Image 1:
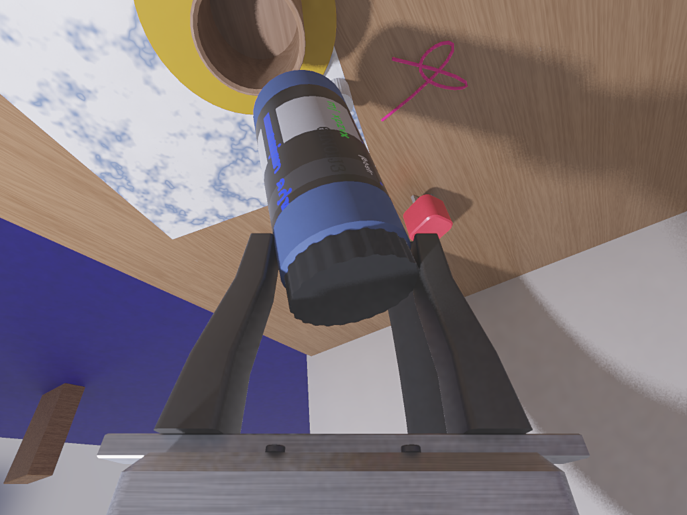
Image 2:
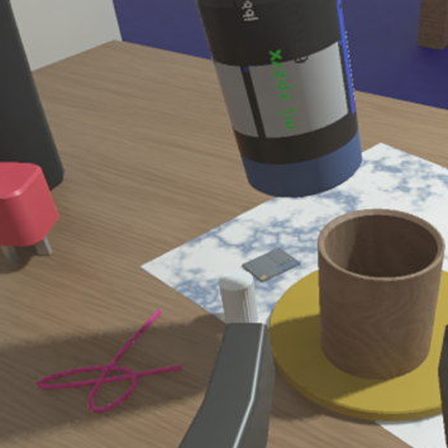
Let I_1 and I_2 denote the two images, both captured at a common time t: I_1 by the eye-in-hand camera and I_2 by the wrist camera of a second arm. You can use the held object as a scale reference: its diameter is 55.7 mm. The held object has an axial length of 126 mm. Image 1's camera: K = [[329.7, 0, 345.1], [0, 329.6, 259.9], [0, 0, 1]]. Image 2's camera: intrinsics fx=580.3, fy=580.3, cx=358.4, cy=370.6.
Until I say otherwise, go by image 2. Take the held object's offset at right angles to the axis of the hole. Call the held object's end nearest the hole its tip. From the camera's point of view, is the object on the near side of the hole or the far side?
The far side.

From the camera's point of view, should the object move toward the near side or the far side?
Toward the near side.

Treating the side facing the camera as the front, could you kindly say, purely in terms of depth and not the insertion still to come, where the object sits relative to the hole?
Behind it

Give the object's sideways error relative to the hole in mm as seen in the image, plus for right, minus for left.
-37.3 mm

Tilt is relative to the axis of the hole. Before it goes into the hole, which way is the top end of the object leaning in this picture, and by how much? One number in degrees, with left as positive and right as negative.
9°

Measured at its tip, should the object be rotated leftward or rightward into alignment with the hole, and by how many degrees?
Leftward, 9°

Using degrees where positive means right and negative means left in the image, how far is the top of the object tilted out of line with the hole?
-9°
